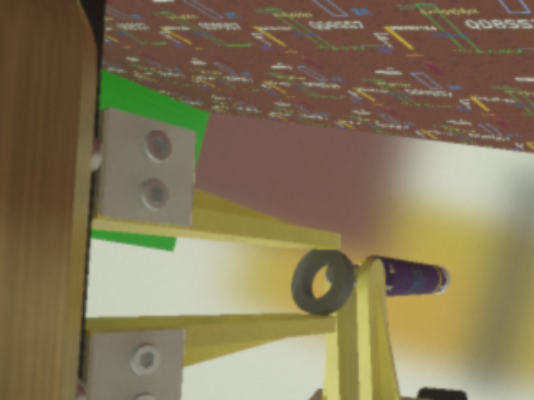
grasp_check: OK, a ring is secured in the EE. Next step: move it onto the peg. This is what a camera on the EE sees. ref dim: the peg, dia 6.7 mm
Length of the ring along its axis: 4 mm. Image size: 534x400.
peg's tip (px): (335, 274)
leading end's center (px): (327, 283)
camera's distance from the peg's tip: 16.9 cm
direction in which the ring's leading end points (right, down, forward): [0.53, 0.30, 0.79]
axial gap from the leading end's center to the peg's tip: 12.3 mm
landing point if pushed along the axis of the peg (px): (344, 283)
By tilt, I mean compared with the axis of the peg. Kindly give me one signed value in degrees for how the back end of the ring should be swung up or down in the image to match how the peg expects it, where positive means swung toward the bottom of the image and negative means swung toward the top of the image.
+14.3°
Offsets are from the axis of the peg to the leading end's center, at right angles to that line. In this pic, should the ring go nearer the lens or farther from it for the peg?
Farther
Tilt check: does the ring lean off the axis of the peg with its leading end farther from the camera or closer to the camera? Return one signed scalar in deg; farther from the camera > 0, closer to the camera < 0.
-18.0
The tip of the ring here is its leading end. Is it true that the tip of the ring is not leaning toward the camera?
No
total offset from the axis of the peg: 3.8 mm
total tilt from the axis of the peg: 22.8 degrees
